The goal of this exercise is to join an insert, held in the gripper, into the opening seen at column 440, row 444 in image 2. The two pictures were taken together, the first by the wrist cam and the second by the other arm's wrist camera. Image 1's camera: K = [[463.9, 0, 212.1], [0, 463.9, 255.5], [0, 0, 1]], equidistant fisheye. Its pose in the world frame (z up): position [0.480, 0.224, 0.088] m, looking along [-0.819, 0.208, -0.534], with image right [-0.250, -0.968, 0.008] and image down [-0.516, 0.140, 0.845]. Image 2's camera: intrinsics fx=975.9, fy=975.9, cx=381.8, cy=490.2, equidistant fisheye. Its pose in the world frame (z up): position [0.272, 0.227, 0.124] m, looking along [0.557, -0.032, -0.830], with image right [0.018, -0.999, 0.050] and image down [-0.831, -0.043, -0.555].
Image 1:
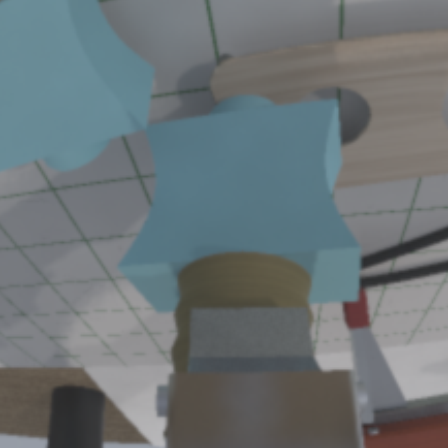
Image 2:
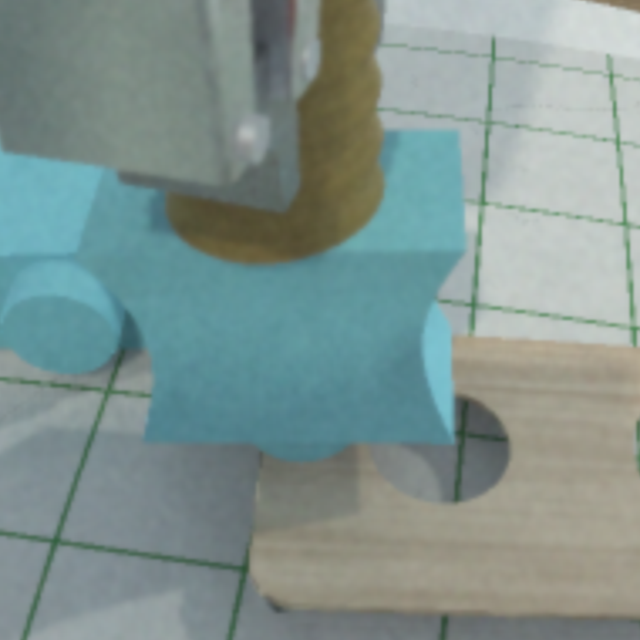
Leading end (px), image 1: (246, 123)
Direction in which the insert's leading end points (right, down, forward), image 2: [0.02, 0.53, 0.85]
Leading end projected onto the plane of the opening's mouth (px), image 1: (246, 120)
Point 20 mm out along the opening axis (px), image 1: (342, 166)
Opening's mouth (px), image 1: (330, 120)
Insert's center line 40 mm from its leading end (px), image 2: (283, 258)
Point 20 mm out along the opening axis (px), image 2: (451, 374)
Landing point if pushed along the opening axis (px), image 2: (304, 414)
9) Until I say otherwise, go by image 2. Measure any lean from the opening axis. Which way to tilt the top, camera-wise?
Away from the camera.
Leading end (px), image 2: (304, 411)
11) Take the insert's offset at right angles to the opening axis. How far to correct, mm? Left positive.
-25.7 mm
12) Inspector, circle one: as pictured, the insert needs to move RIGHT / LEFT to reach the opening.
Right
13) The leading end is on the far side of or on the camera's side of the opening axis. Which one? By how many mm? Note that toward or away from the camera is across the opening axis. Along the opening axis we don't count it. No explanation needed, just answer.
Far side, 4.7 mm
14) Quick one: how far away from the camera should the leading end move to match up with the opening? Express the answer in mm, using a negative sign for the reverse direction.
-4.7
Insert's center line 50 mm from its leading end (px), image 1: (244, 267)
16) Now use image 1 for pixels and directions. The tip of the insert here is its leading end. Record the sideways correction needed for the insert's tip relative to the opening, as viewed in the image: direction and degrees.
Left, 4.0°
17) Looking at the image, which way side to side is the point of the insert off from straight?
Right
